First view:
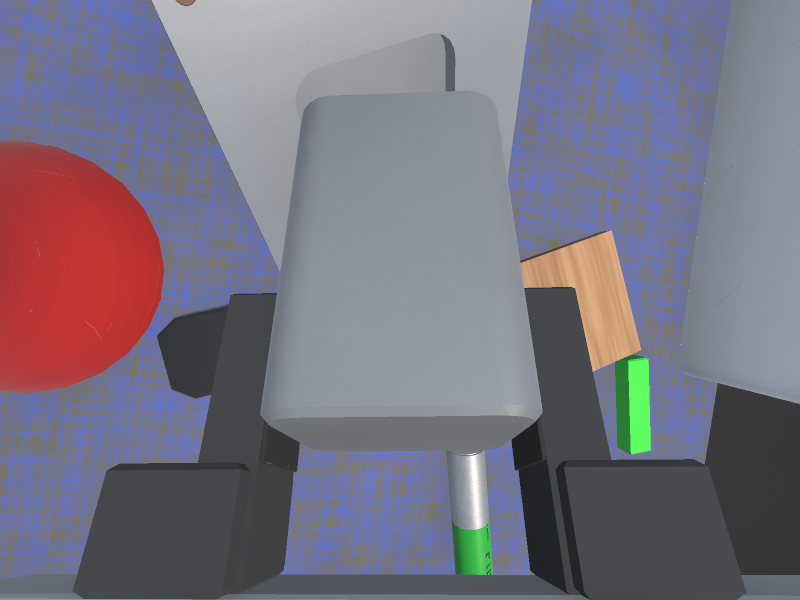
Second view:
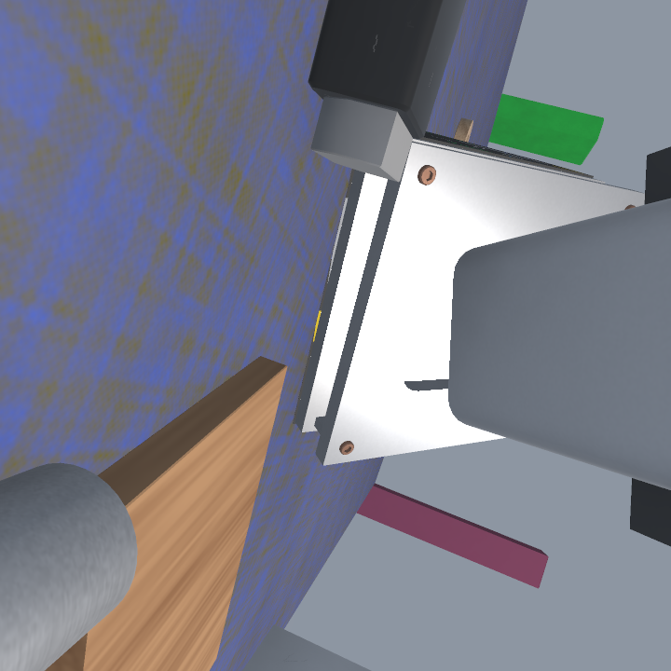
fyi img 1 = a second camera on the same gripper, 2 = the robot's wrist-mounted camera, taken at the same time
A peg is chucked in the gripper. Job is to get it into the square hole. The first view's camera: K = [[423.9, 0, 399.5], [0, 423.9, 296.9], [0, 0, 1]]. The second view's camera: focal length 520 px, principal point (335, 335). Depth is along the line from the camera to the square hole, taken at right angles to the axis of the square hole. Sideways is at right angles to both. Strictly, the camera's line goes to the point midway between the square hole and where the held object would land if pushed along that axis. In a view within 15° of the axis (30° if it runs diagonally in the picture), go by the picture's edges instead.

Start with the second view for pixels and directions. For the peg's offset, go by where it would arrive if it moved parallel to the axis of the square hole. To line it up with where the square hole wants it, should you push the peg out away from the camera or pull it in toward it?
Push out

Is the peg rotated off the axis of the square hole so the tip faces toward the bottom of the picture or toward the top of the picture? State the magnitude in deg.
19.6° down

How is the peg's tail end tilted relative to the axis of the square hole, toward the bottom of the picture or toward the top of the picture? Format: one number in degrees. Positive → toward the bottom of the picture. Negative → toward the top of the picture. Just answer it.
-19.6

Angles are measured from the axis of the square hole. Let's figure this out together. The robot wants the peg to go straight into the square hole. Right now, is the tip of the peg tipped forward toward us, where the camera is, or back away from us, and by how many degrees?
Back away from us, 22.1 degrees.
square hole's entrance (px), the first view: (385, 135)
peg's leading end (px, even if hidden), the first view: (401, 164)
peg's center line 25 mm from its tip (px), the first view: (402, 251)
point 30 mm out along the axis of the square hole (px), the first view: (443, 197)
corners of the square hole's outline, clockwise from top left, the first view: (287, 77), (455, 25), (453, 174), (329, 222)
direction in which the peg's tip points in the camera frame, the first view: [0.00, -0.90, 0.44]
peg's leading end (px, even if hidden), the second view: (522, 339)
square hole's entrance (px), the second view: (482, 321)
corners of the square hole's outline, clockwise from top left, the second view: (446, 240), (565, 252), (508, 384), (396, 392)
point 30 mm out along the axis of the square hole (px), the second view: (571, 382)
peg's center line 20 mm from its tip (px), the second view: (586, 341)
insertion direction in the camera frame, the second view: [-0.44, -0.47, 0.76]
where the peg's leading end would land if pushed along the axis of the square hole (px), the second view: (485, 314)
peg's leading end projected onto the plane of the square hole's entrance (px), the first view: (378, 137)

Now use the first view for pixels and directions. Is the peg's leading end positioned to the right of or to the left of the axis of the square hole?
left

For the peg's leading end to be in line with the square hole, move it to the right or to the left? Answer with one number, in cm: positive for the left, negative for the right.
-0.20
